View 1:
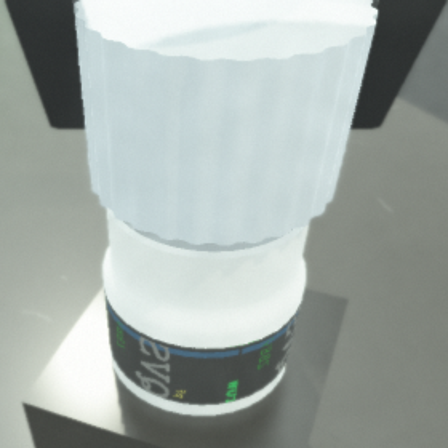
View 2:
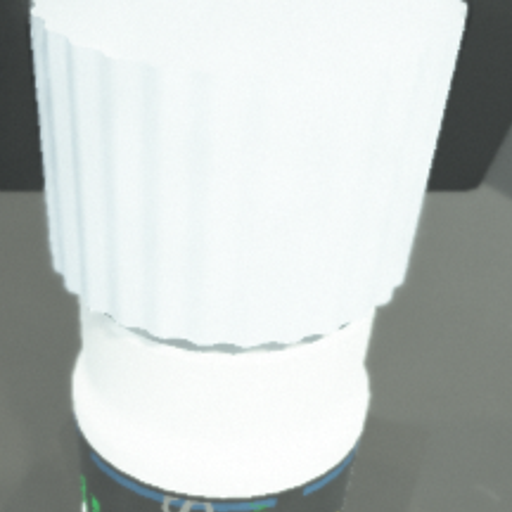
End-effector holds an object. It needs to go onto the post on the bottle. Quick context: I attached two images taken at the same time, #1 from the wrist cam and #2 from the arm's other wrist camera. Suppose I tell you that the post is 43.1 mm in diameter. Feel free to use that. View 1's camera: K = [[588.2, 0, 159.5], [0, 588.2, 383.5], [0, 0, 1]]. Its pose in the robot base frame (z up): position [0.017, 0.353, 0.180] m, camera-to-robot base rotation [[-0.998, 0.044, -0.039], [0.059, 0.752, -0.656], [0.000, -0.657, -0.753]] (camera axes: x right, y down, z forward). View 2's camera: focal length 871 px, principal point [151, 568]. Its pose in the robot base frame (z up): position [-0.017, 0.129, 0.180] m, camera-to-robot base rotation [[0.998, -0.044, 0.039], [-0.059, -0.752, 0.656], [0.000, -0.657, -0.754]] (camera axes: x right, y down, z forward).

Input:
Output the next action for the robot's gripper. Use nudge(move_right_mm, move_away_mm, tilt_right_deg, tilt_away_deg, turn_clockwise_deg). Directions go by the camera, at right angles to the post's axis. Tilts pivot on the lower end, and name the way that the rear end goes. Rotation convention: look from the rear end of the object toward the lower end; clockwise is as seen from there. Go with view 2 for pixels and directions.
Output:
nudge(0.3, 0.2, 0, 0, 0)
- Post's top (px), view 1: [209, 191]
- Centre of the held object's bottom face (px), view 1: [211, 173]
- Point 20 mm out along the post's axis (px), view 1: [215, 93]
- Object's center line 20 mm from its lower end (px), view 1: [219, 69]
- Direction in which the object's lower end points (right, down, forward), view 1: [0.00, 0.66, 0.75]
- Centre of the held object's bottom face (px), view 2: [227, 243]
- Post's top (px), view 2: [227, 269]
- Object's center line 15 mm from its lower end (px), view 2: [235, 133]
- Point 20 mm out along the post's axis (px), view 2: [238, 125]
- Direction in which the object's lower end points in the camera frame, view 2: [0.00, 0.66, 0.75]
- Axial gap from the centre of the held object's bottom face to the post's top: 4 mm
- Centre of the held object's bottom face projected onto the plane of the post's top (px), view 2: [225, 270]
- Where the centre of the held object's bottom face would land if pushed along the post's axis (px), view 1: [210, 191]
